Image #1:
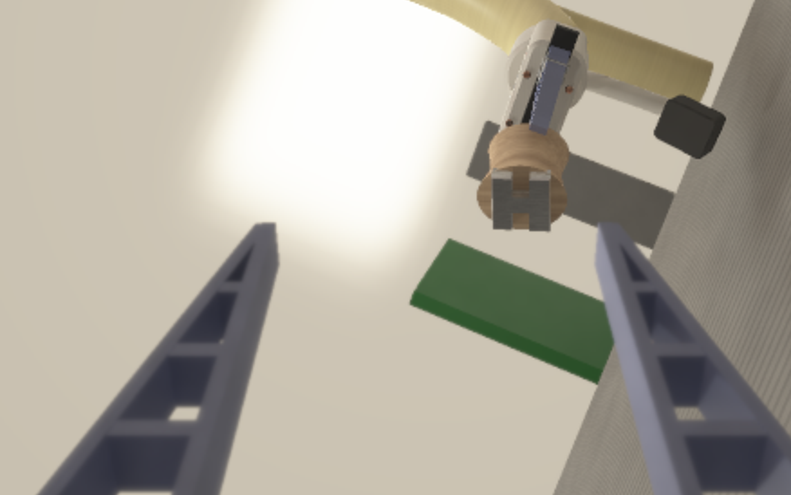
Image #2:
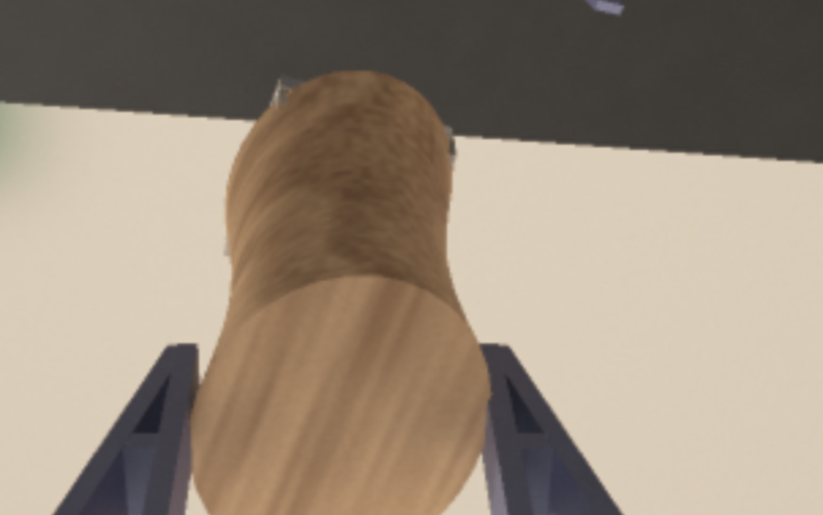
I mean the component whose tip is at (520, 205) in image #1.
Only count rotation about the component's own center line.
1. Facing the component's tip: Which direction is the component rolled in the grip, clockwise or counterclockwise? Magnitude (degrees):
counterclockwise, 19°
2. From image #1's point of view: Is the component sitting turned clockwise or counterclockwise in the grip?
counterclockwise
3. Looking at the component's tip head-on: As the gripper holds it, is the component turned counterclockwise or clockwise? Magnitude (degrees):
counterclockwise, 19°
